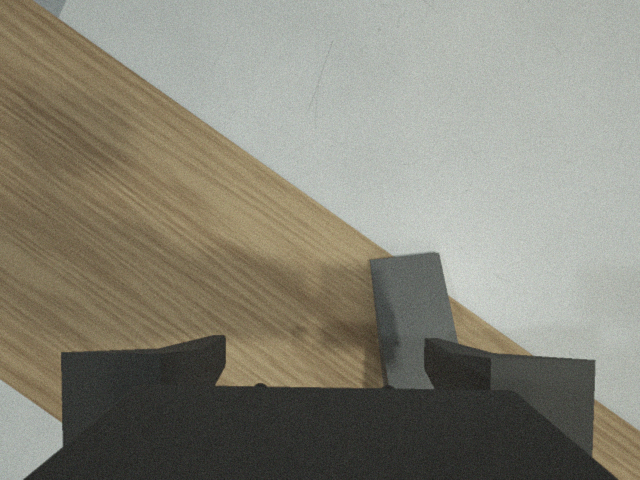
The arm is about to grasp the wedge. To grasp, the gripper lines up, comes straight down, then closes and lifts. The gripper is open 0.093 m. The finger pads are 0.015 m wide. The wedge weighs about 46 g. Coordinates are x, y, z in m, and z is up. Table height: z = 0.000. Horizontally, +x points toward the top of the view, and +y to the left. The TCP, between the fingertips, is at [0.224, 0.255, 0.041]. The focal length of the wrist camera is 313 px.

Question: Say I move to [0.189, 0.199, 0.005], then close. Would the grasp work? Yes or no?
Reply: Yes

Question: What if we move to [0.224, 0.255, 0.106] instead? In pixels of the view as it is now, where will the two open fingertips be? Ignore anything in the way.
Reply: [148, 443] and [502, 450]

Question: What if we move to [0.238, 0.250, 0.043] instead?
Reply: [234, 320] and [435, 323]

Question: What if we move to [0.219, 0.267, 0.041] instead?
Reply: [200, 359] and [397, 362]

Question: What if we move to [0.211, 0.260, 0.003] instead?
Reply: [237, 347] and [394, 350]

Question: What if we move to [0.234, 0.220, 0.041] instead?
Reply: [299, 329] and [499, 331]

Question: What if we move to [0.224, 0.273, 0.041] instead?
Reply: [186, 350] and [383, 352]
